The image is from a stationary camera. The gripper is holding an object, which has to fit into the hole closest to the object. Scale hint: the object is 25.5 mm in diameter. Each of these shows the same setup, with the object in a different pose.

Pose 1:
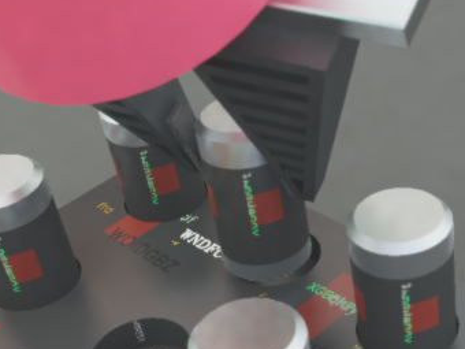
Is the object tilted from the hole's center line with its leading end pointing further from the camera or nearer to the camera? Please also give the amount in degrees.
3 degrees nearer
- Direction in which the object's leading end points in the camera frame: [0.10, 0.79, 0.61]

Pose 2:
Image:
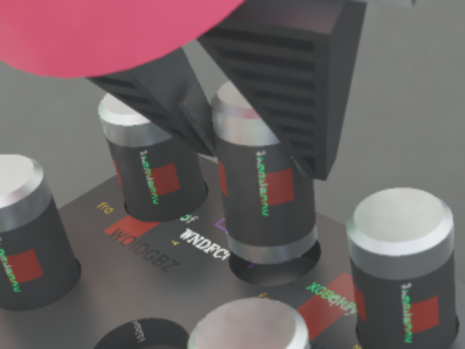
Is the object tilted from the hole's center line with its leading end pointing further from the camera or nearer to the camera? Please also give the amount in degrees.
5 degrees nearer
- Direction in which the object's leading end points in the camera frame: [0.03, 0.82, 0.57]

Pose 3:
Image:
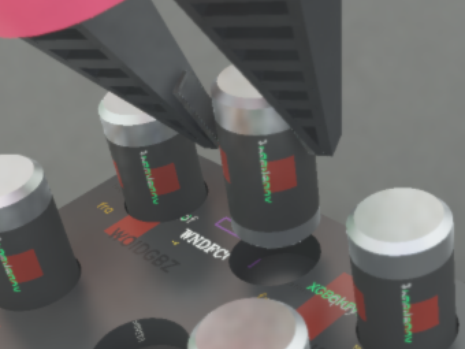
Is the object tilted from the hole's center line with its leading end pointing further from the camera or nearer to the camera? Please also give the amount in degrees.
0 degrees
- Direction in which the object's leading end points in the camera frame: [0.05, 0.76, 0.64]

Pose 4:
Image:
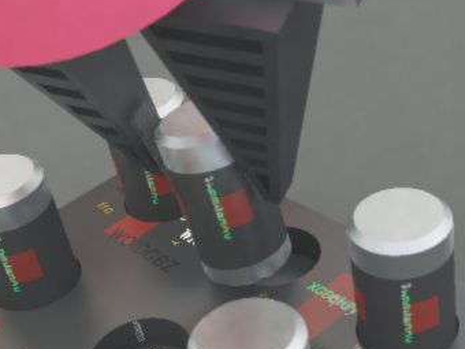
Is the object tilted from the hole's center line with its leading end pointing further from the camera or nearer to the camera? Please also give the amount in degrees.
5 degrees nearer
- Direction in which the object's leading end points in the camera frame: [0.21, 0.78, 0.58]

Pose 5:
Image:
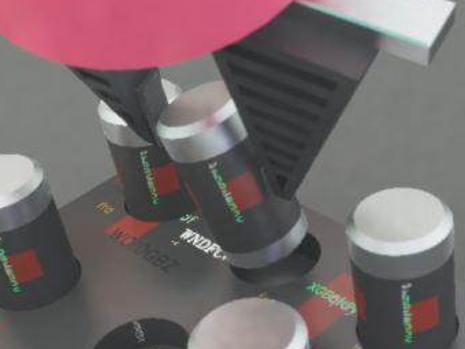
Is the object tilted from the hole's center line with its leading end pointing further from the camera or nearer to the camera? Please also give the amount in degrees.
5 degrees nearer
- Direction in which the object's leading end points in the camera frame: [0.34, 0.74, 0.58]

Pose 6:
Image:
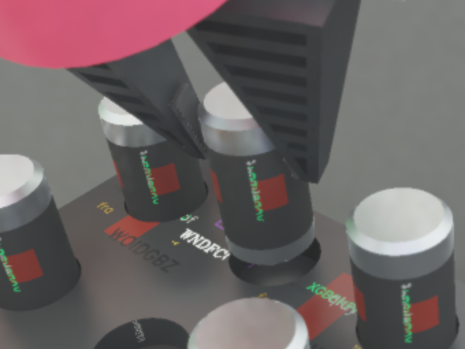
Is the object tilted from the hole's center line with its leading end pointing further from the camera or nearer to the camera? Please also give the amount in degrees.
0 degrees
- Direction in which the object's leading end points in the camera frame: [0.10, 0.75, 0.65]

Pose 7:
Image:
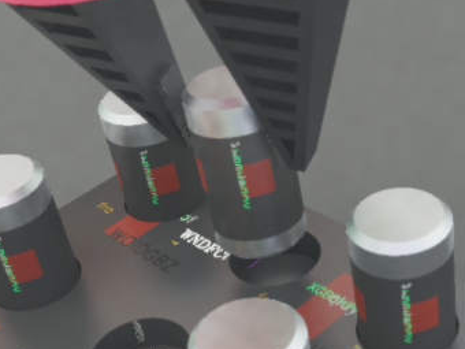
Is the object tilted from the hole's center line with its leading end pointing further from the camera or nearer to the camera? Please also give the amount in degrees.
6 degrees nearer
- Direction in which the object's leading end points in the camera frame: [0.13, 0.81, 0.58]

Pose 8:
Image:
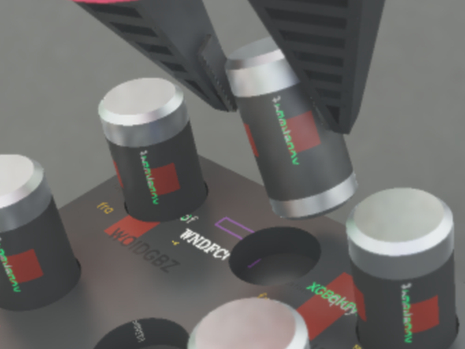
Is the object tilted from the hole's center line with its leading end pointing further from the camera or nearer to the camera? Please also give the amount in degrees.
15 degrees nearer
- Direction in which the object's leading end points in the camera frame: [0.27, 0.86, 0.43]
